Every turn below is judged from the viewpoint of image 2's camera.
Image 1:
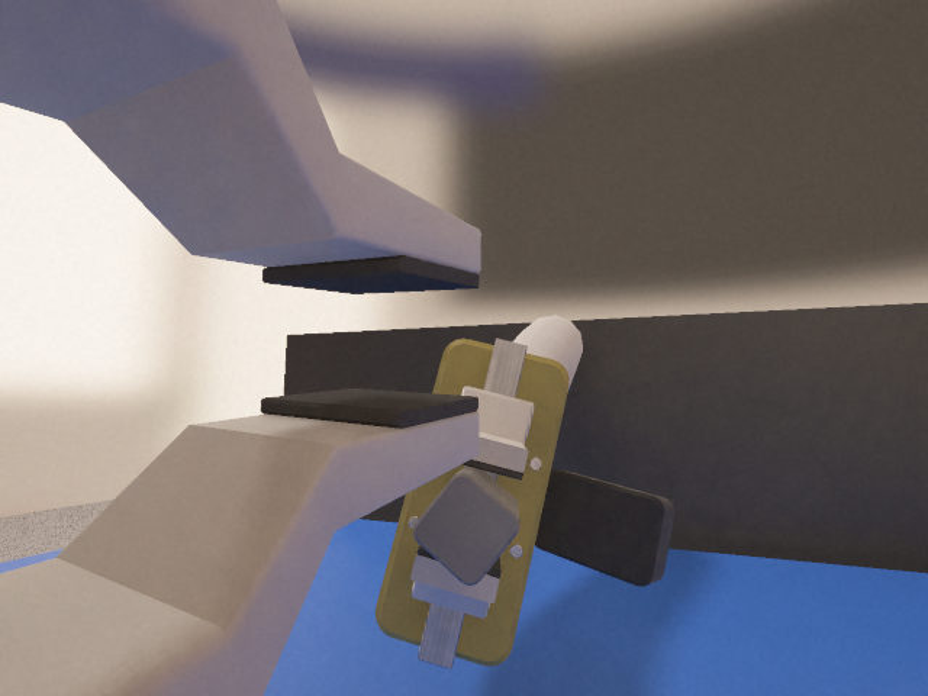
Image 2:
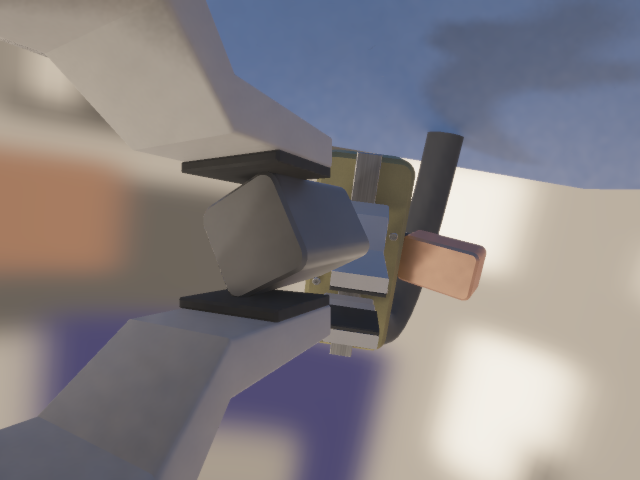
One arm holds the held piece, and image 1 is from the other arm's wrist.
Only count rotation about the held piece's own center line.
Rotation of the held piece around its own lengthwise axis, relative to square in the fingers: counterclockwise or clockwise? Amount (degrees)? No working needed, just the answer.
25.3° counterclockwise
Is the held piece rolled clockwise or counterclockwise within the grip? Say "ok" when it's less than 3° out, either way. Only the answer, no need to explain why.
Counterclockwise
